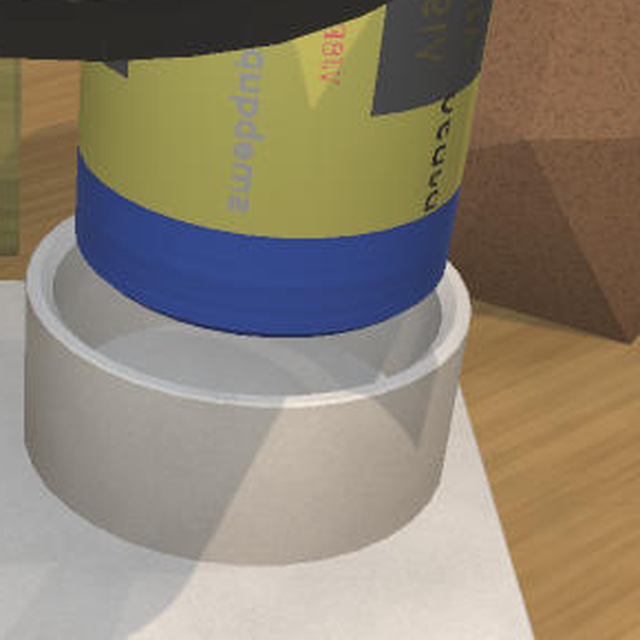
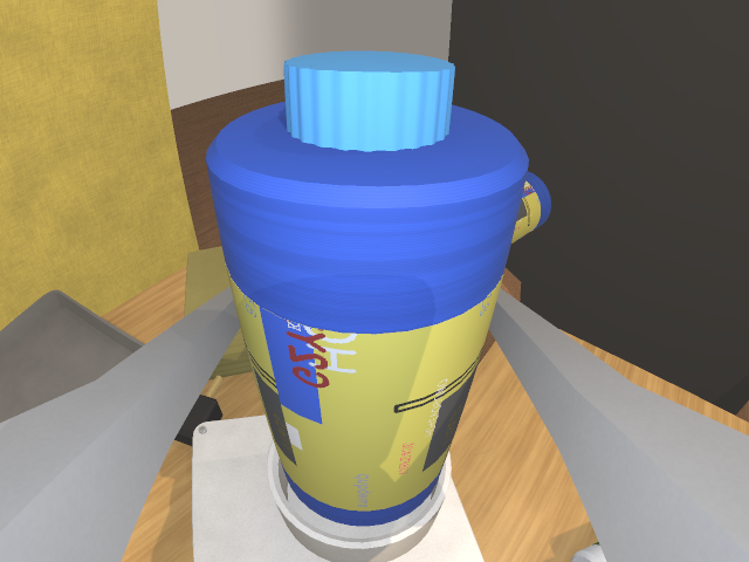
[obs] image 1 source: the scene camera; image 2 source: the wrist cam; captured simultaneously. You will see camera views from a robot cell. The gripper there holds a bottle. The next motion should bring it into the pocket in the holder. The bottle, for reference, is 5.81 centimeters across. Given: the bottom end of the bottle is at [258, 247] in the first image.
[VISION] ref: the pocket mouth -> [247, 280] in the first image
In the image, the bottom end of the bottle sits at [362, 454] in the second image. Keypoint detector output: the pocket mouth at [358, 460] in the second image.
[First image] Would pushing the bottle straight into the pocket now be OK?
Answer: Yes. It's lined up and straight, so slide it straight in.
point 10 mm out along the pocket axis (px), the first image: [252, 225]
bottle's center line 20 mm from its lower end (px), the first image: [271, 130]
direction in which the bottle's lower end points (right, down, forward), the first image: [-0.04, 0.84, 0.54]
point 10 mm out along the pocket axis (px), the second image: [358, 447]
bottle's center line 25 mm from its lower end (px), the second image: [363, 417]
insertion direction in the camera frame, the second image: [-0.02, 0.79, 0.61]
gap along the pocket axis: 0.0068 m
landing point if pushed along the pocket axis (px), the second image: [362, 462]
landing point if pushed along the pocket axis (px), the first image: [255, 285]
